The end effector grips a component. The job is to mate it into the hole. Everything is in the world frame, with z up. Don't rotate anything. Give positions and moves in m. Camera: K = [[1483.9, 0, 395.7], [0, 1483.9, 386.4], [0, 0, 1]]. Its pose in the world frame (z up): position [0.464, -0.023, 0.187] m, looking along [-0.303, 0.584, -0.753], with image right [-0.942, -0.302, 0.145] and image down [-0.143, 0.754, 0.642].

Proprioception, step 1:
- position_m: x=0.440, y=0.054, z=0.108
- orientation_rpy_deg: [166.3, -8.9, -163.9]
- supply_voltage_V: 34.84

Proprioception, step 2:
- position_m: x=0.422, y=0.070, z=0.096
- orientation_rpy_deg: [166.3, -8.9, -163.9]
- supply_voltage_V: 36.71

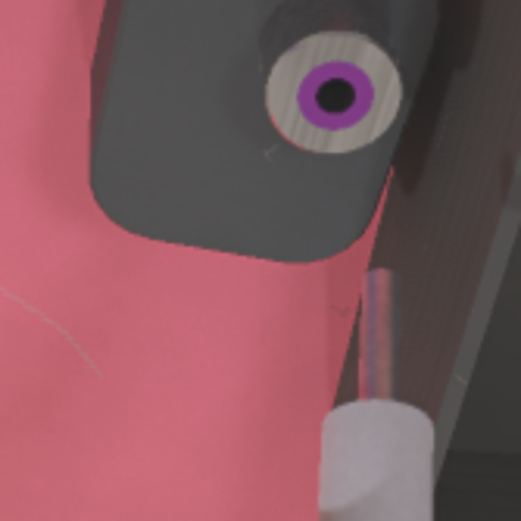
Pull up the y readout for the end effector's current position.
0.070 m

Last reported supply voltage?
36.71 V
